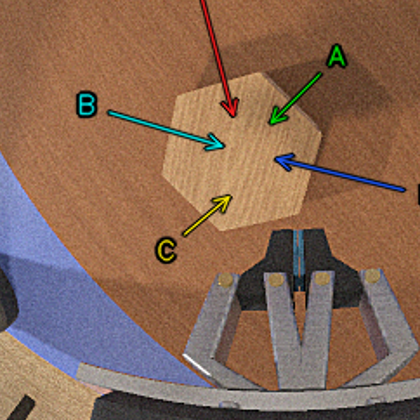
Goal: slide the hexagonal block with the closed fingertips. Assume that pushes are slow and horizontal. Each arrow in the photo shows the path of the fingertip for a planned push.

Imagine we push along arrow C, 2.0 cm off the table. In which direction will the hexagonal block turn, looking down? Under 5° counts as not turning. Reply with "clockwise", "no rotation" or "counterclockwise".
counterclockwise
